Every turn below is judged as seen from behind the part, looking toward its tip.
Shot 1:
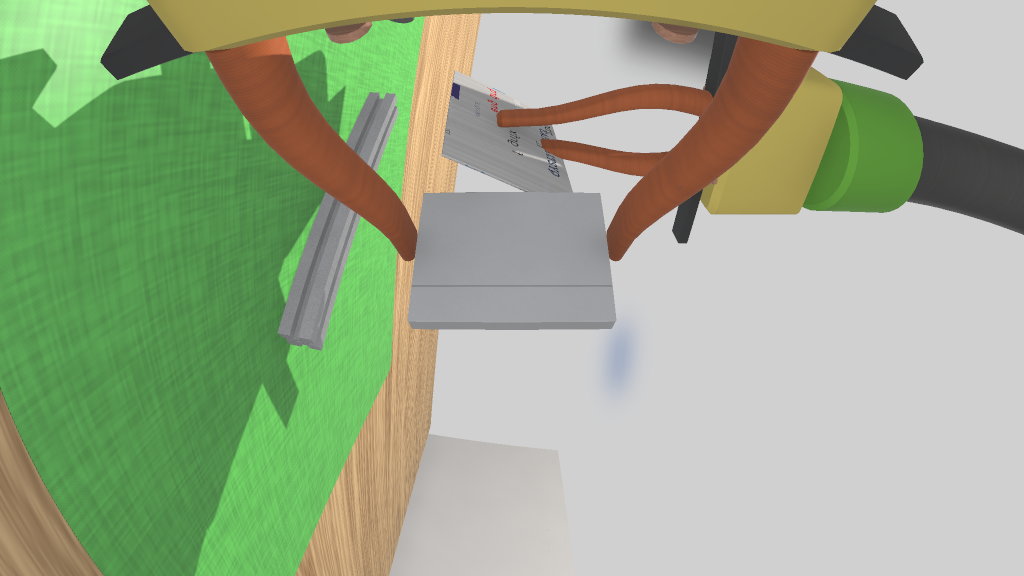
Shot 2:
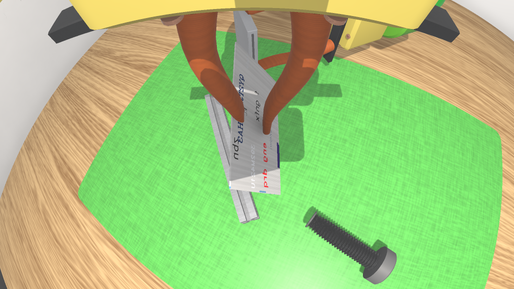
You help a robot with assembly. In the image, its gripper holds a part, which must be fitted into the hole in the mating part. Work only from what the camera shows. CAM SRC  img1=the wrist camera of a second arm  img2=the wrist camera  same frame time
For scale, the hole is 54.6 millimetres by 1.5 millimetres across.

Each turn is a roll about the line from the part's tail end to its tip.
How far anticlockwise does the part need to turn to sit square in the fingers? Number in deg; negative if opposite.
-31

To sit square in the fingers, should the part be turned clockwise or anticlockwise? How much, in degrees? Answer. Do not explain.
Clockwise, 31°
